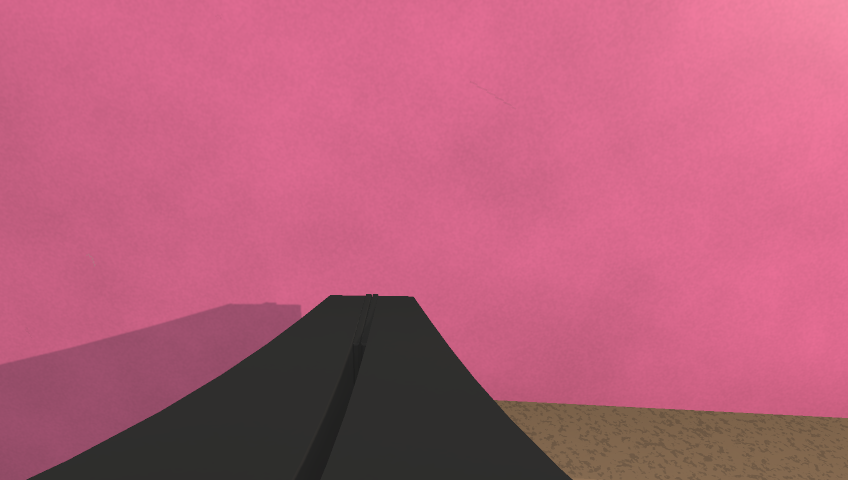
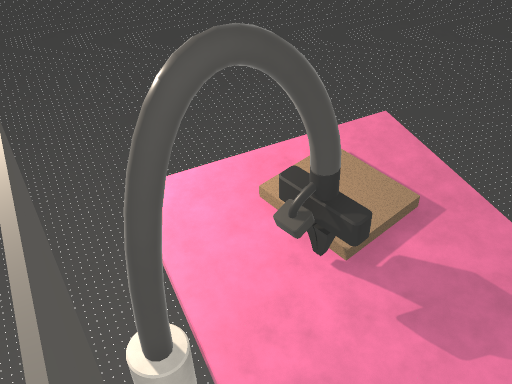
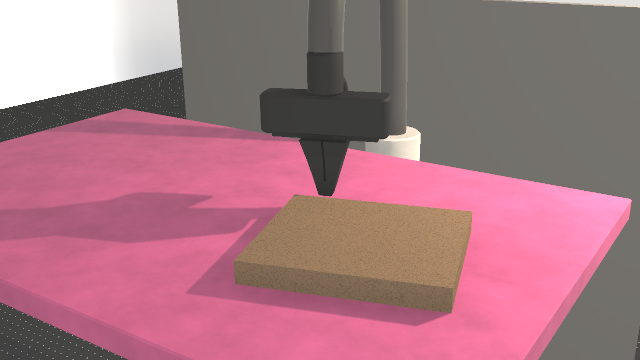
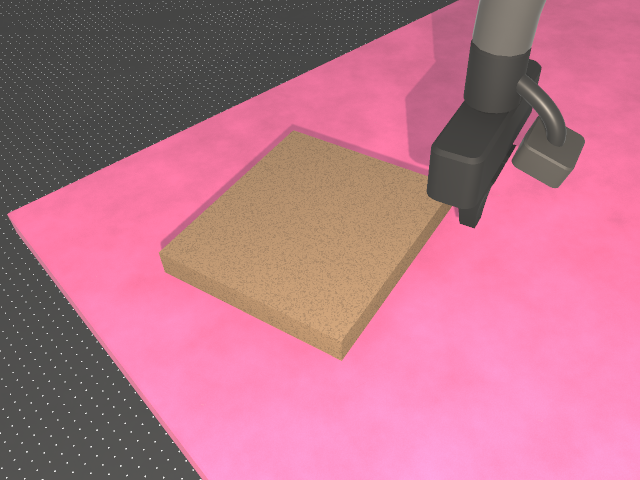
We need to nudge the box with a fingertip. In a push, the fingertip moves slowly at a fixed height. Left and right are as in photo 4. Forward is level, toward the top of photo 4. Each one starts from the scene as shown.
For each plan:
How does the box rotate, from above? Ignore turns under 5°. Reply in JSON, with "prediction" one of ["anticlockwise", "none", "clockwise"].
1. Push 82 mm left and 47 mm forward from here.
{"prediction": "anticlockwise"}
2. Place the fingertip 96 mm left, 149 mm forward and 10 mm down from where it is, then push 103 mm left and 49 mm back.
{"prediction": "anticlockwise"}
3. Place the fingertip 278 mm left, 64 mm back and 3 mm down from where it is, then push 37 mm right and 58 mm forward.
{"prediction": "clockwise"}
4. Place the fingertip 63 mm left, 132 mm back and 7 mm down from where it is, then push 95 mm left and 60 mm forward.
{"prediction": "clockwise"}
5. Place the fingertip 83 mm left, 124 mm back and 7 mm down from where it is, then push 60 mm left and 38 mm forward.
{"prediction": "clockwise"}
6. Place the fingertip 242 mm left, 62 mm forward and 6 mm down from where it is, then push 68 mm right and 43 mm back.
{"prediction": "none"}
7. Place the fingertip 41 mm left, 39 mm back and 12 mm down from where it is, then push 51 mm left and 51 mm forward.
{"prediction": "anticlockwise"}
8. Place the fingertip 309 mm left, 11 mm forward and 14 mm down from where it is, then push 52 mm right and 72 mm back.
{"prediction": "anticlockwise"}
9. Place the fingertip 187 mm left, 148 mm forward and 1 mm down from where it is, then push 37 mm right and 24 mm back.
{"prediction": "clockwise"}
